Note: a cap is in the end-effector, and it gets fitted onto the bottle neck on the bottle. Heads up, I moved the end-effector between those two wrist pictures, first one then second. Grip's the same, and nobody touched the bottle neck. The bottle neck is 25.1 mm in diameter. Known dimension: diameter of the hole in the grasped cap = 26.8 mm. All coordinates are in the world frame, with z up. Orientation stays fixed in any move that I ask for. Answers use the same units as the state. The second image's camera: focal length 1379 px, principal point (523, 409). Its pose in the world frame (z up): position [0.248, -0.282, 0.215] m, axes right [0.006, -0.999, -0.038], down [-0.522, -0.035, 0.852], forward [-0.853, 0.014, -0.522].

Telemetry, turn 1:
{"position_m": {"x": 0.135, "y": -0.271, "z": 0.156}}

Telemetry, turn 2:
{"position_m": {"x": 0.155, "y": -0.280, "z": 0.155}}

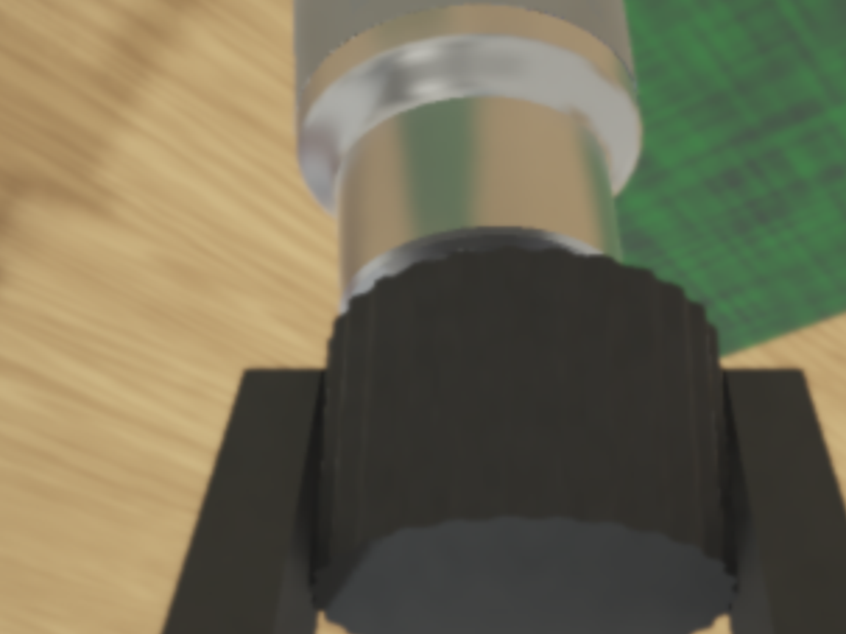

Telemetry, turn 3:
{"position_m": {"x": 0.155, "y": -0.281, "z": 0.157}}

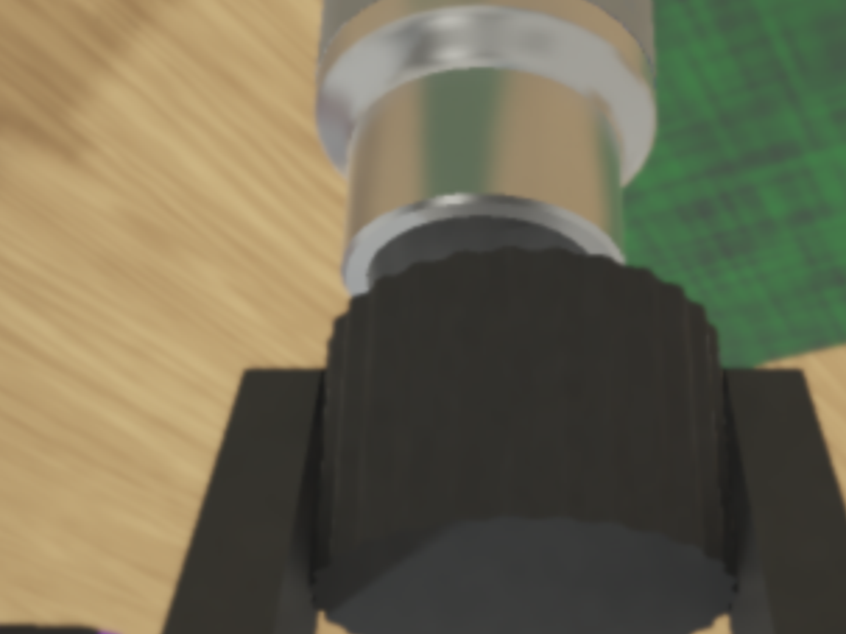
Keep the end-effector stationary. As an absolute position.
{"x": 0.155, "y": -0.281, "z": 0.157}

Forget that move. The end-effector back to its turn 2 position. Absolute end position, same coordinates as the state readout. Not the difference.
{"x": 0.155, "y": -0.280, "z": 0.155}
